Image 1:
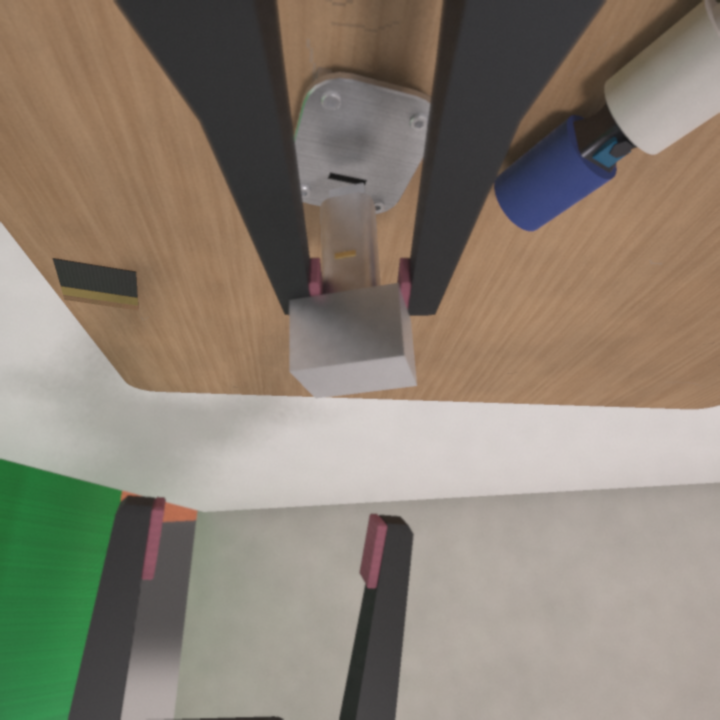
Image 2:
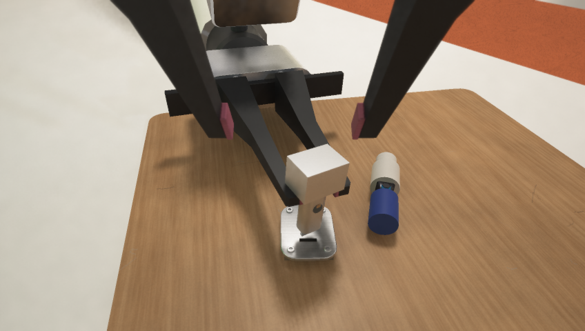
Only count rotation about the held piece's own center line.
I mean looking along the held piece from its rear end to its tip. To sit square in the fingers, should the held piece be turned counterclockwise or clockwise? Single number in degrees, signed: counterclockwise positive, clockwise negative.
-13
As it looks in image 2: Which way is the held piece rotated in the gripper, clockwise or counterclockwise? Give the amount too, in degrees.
Counterclockwise, 13°
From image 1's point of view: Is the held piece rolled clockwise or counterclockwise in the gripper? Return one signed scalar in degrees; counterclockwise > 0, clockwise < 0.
13
